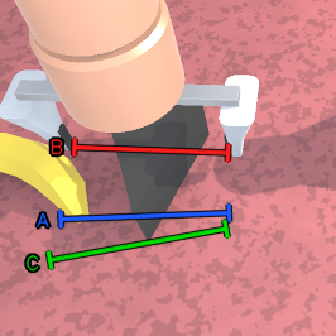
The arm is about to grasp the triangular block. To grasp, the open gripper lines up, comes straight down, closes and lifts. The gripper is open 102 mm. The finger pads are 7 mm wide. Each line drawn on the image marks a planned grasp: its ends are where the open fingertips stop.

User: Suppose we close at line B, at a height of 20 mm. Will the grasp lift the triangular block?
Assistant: Yes
